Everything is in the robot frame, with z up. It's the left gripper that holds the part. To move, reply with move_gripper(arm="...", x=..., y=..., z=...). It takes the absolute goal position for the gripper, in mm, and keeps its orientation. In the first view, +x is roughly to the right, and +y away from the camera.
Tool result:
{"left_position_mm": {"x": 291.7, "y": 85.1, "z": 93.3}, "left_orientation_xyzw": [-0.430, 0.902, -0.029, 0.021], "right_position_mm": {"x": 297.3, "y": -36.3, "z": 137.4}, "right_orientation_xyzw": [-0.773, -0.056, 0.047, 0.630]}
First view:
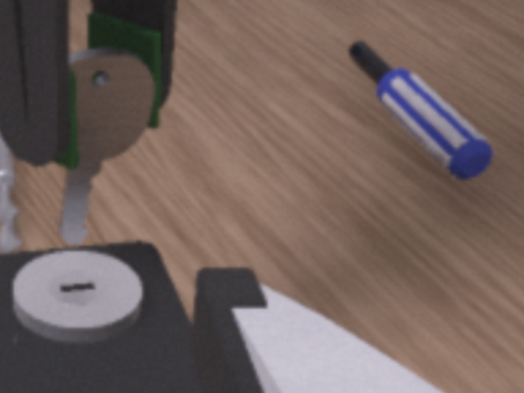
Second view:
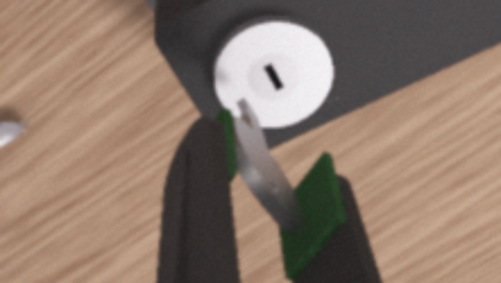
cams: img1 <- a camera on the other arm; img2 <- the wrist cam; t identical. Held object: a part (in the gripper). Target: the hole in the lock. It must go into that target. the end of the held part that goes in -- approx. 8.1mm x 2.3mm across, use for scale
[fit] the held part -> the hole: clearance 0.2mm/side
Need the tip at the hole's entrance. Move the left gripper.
move_gripper(arm="left", x=293.8, y=76.2, z=86.0)
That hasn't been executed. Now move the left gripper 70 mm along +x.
move_gripper(arm="left", x=361.7, y=85.1, z=93.3)
